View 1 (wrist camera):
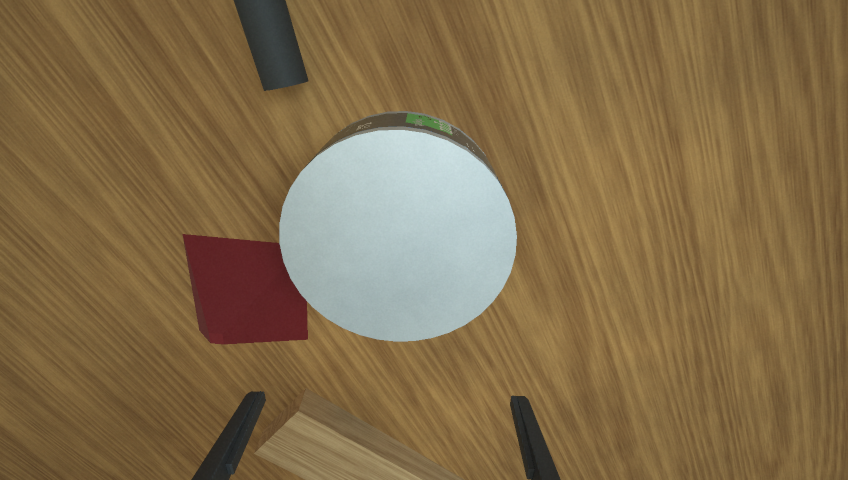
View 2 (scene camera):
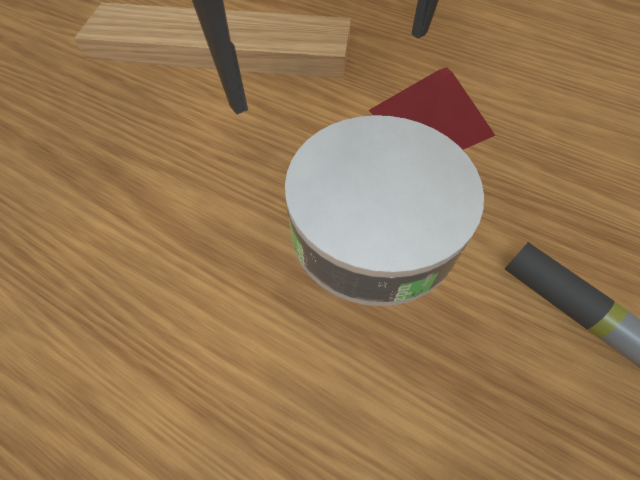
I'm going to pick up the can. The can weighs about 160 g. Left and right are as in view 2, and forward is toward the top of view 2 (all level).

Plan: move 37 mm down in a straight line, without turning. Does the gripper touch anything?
No.
